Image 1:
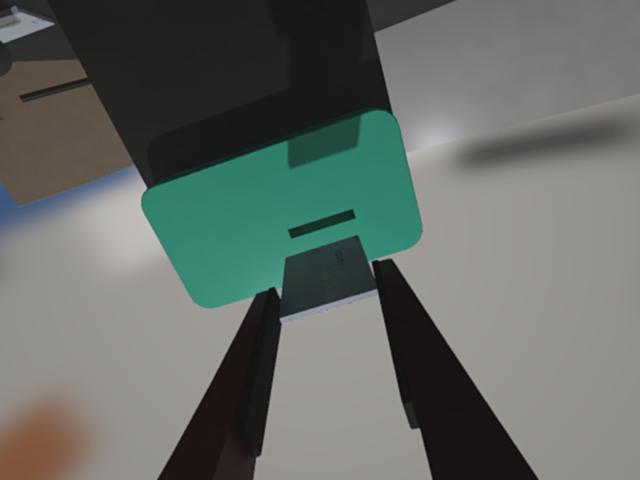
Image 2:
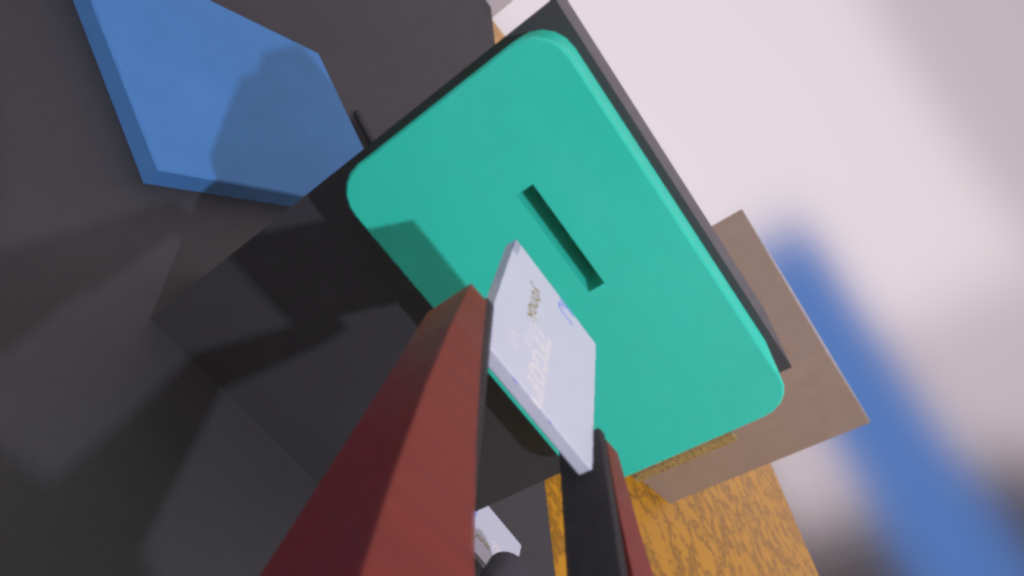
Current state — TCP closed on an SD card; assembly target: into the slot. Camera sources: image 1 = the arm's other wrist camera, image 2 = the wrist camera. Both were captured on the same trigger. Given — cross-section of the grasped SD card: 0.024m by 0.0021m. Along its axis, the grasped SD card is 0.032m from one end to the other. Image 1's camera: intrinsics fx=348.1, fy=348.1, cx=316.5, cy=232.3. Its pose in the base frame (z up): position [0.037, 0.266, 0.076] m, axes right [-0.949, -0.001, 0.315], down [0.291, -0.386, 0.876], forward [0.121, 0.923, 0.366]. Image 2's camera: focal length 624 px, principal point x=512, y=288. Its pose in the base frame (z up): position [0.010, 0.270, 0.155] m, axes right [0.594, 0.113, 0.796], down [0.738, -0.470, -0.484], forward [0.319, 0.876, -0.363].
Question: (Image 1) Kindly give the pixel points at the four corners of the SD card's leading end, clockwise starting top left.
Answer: x=285, y=257, x=357, y=234, x=359, y=240, x=287, y=262
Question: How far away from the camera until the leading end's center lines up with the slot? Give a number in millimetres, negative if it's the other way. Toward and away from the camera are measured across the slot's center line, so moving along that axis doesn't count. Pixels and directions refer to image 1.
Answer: 0.5
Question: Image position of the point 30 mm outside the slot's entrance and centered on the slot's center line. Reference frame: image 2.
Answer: x=550, y=309
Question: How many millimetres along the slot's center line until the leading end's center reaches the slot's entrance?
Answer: 23.3 mm
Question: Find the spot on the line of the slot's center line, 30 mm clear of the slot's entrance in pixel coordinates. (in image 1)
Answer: x=326, y=259
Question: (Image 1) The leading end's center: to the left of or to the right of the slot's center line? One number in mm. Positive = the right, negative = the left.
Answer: -0.7
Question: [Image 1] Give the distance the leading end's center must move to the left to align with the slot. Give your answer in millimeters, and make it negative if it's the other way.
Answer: -0.7
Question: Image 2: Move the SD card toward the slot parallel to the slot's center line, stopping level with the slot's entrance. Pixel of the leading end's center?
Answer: x=560, y=244
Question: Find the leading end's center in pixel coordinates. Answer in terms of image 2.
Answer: x=552, y=295
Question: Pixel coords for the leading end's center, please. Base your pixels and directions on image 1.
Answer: x=322, y=248
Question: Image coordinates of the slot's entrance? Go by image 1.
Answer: x=321, y=224
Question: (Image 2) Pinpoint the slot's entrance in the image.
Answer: x=561, y=240
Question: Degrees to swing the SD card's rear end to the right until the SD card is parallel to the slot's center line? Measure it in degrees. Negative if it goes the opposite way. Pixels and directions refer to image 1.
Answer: 0
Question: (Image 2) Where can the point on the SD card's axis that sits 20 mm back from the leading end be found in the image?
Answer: x=541, y=358
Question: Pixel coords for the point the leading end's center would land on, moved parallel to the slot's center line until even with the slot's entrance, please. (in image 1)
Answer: x=319, y=222
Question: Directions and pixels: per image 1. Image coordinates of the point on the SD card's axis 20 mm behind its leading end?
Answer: x=326, y=280
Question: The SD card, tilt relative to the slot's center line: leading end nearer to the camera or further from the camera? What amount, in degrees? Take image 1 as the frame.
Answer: 0°
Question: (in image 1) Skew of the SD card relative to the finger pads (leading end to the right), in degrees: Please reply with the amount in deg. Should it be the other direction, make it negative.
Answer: -5
